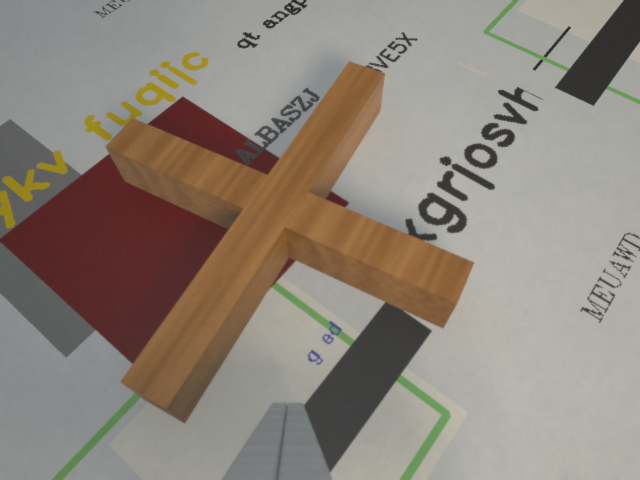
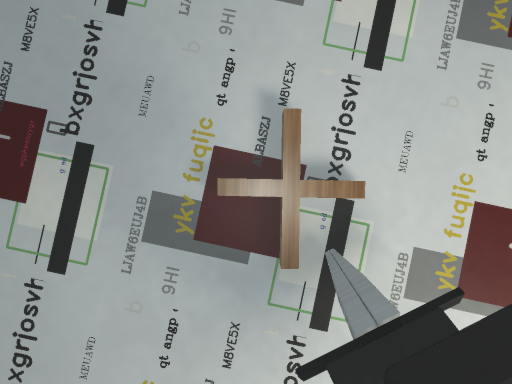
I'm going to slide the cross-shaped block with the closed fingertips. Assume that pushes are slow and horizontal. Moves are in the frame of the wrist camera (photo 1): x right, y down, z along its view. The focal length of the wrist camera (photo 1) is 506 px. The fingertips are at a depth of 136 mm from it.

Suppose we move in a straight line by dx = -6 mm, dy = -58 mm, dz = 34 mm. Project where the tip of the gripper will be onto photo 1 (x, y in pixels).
[276, 216]

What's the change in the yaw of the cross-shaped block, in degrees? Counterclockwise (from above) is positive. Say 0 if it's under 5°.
0
